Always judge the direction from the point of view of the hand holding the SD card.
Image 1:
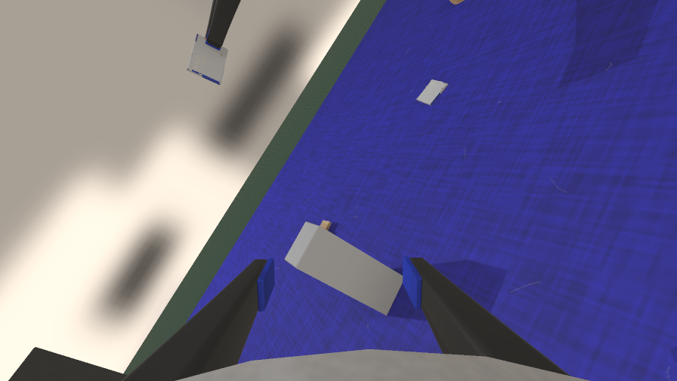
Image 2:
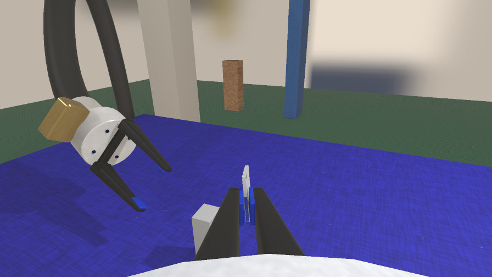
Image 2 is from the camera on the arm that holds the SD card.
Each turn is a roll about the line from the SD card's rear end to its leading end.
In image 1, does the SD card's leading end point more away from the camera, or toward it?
Toward
